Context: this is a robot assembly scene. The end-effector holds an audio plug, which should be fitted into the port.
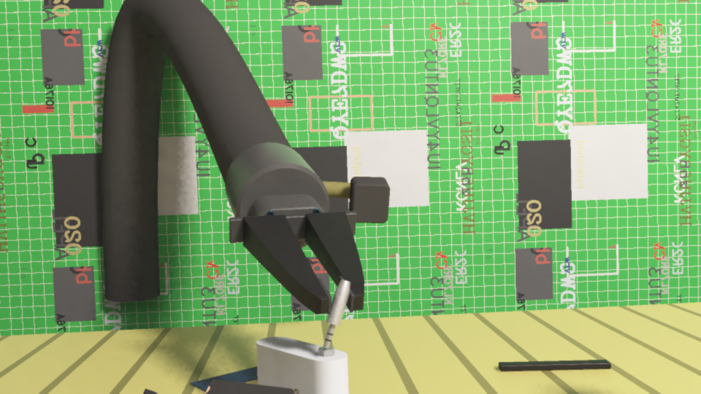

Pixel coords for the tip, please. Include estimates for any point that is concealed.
(325, 348)
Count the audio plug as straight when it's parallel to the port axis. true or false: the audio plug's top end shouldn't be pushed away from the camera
true
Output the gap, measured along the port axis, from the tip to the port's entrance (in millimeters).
2.2 mm
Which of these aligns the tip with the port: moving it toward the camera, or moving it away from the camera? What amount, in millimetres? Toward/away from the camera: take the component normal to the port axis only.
away, 7.9 mm
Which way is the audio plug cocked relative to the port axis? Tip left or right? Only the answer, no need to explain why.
left
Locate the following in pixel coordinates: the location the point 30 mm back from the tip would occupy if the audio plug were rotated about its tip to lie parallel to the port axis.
(324, 295)
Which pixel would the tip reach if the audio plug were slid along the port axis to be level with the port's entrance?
(326, 351)
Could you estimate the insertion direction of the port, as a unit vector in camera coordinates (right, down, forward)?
[0.03, 1.00, 0.04]
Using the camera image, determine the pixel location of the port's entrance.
(326, 348)
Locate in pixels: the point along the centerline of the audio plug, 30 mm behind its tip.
(341, 296)
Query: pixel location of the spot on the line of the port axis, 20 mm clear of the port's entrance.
(325, 313)
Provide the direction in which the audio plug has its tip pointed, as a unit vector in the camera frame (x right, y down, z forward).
[-0.29, 0.95, -0.10]
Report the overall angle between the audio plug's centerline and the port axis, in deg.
20°
